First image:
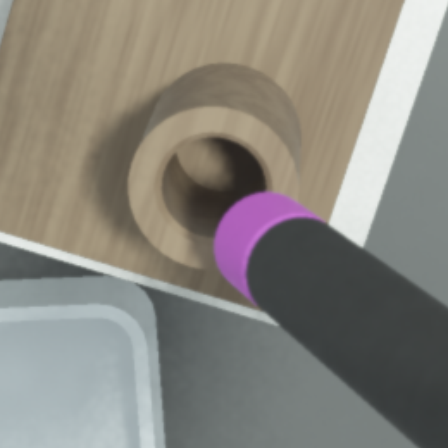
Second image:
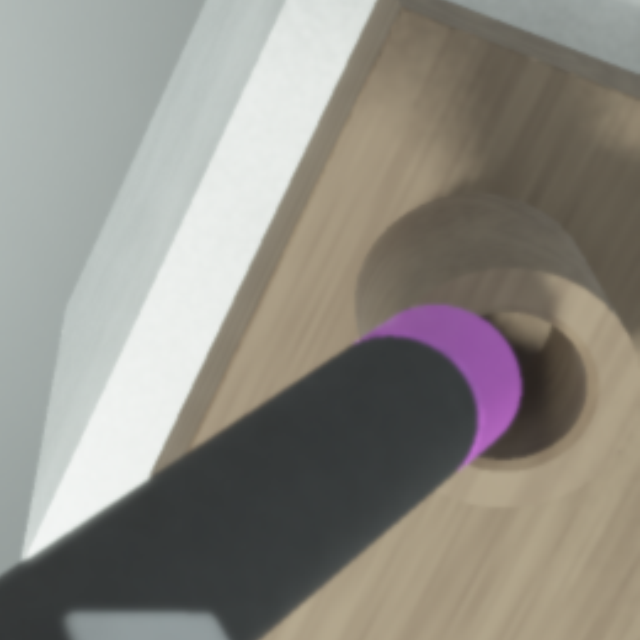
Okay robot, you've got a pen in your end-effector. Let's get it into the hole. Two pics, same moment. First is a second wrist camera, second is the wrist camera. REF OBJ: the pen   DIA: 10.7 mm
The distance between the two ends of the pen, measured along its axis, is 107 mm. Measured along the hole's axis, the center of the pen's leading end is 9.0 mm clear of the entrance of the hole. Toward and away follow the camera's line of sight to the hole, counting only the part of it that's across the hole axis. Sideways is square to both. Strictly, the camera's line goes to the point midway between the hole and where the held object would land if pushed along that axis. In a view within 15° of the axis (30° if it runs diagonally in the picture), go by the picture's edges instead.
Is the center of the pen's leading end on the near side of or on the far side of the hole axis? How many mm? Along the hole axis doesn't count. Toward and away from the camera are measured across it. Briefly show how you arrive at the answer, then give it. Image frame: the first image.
The first image: leading end at [261, 240], hole at [213, 189]
The second image: leading end at [444, 377], hole at [505, 389]
Let g be the gap along the axis, d the offset away from the first image's camera, and s the offset to the right in the first image
s ≈ 5.8 mm
In the first image it looks 4.0 mm out along the axis: 0.26 g + 0.96 d - 0.05 s = 4.0
In the second image it looks -2.1 mm out along the axis: 0.3 g - 0.77 d - 0.56 s = -2.1
Solving: g = 9.0 mm, d = 2.0 mm
Final answer: 2.0 mm to the far side

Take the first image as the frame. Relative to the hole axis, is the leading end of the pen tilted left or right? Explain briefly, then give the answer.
Leading end at [261, 240]
30 mm back along its center line: [374, 328]
If it were straight, that would be at [249, 336]
The difference has a component of 122.5 px right
At about 11.38 px/mm, that's 122.5 / 11.38 = 10.8 mm
Its back end leans asin(10.8 / 30) = 21° that way, so its leading end points left
Final answer: left

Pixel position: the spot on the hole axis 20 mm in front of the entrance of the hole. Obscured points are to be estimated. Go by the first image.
[201, 242]

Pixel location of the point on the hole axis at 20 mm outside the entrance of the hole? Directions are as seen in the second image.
[539, 477]

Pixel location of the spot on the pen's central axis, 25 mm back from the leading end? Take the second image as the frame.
[322, 469]

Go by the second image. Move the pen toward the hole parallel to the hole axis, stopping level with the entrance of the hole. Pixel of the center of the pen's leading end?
[433, 342]

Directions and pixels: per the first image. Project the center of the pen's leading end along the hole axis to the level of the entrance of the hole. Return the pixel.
[263, 216]
